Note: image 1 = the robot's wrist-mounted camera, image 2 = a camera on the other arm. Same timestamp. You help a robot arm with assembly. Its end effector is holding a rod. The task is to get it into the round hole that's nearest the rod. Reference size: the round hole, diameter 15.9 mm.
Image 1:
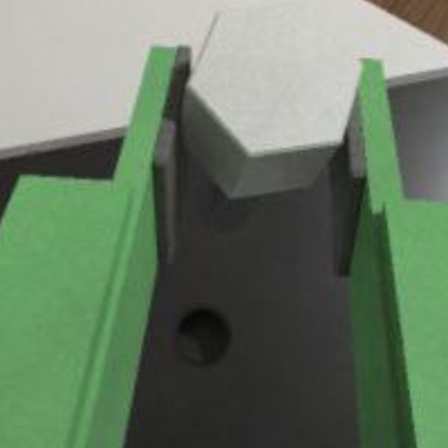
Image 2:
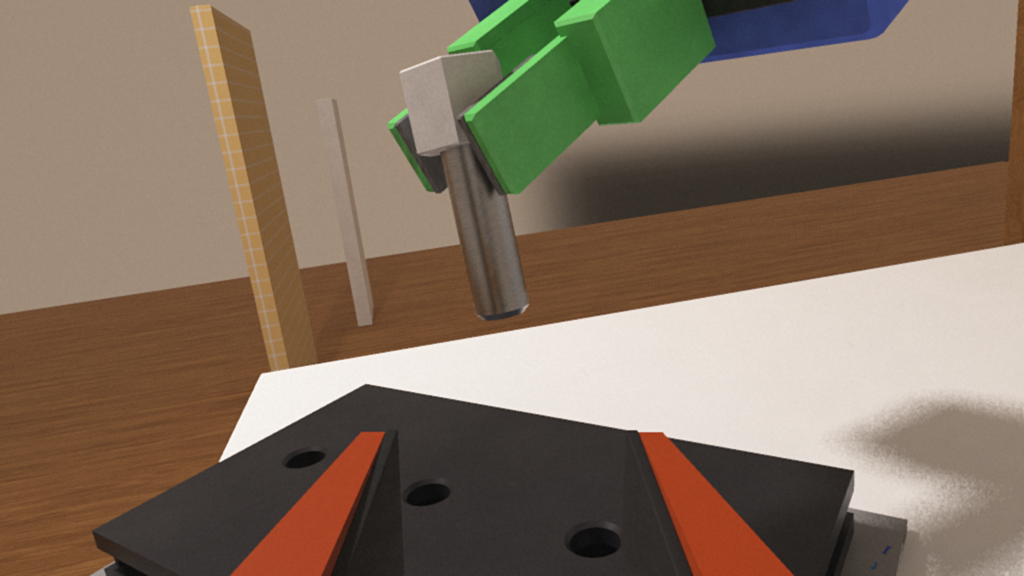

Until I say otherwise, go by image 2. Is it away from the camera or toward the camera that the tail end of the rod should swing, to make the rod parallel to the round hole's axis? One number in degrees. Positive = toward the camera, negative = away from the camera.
7
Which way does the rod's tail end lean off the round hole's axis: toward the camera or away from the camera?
Away
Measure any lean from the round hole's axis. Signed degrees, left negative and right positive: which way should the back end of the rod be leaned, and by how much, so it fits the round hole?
+5°
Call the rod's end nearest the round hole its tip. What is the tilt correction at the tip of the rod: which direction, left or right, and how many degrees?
Left, 5°
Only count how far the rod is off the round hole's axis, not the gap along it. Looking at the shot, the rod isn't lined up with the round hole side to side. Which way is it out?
Left
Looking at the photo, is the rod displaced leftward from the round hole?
Yes
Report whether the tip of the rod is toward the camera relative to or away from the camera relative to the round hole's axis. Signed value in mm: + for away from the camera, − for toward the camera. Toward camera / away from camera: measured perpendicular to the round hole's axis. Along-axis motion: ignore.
-6.6
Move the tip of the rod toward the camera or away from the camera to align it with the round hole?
Away
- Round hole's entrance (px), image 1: [201, 334]
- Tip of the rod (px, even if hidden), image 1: [223, 202]
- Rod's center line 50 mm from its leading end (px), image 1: [258, 118]
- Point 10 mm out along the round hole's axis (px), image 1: [199, 329]
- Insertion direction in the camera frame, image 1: [-0.01, 0.47, 0.88]
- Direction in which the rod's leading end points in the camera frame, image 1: [-0.15, 0.45, 0.88]
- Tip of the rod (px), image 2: [503, 315]
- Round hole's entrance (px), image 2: [594, 538]
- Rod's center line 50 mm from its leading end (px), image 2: [464, 131]
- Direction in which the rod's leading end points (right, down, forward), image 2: [0.20, 0.97, 0.14]
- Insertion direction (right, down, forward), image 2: [0.12, 0.96, 0.26]
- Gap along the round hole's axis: 76.7 mm
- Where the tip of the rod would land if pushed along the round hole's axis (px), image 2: [535, 558]
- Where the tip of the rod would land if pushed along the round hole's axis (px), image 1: [228, 276]
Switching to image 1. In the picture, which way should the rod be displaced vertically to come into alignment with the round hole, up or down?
Down
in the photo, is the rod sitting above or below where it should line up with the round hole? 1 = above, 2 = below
1
